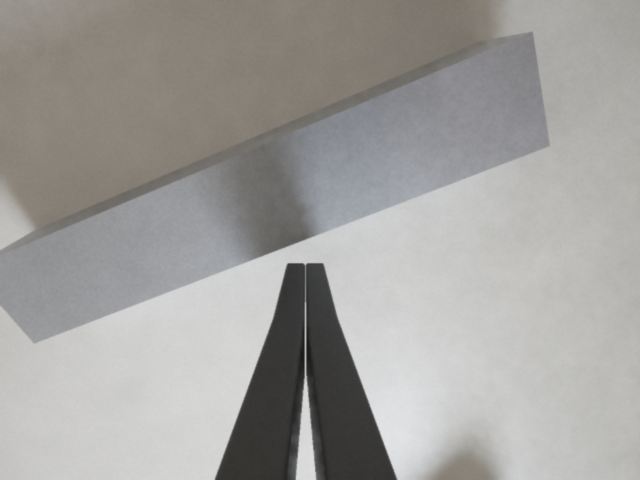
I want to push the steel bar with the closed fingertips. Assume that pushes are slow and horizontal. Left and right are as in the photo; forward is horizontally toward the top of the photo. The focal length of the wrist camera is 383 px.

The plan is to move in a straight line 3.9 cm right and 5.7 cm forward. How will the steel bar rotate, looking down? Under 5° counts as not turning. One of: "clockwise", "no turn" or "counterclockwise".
counterclockwise

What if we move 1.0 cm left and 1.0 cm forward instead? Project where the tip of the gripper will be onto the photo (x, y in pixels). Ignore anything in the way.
(272, 260)
